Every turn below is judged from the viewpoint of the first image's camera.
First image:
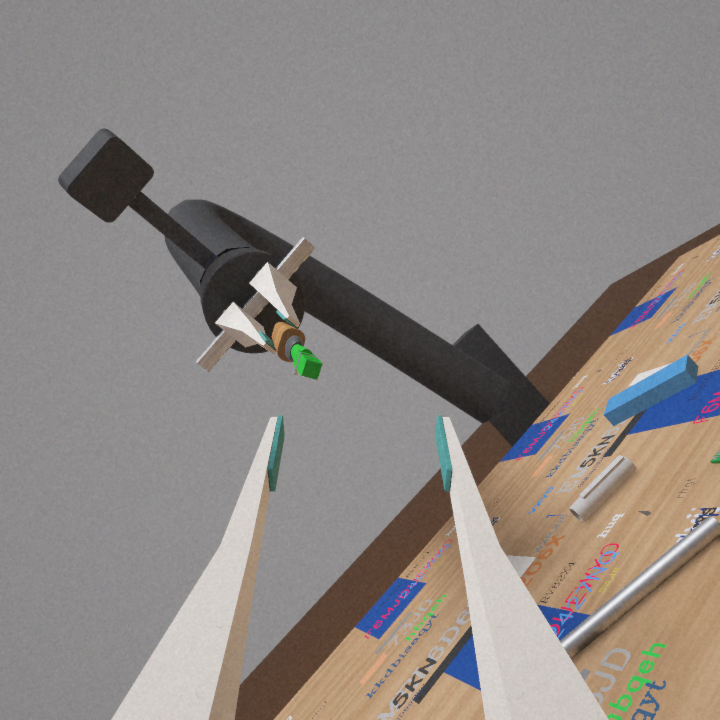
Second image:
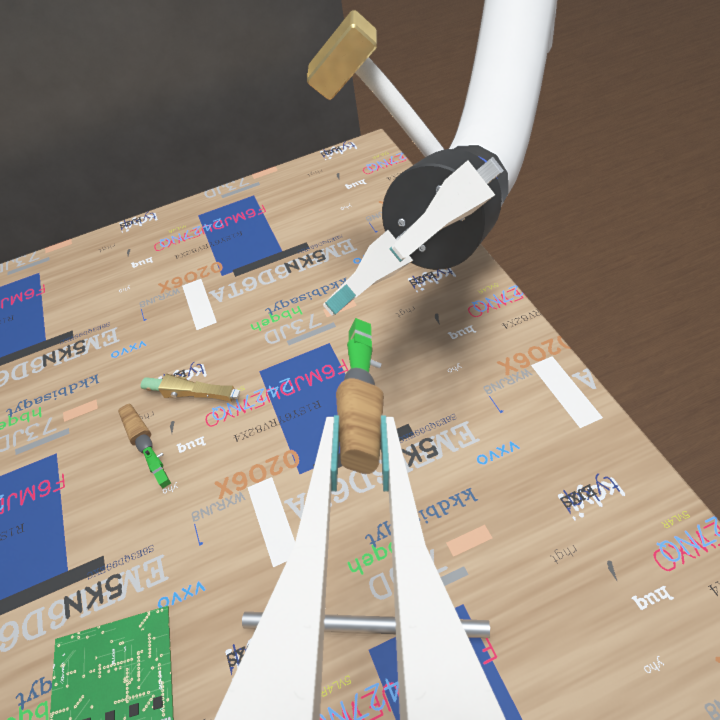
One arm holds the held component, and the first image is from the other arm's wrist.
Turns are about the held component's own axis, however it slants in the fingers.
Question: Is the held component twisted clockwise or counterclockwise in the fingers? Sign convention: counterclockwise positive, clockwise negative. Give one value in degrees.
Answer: 24
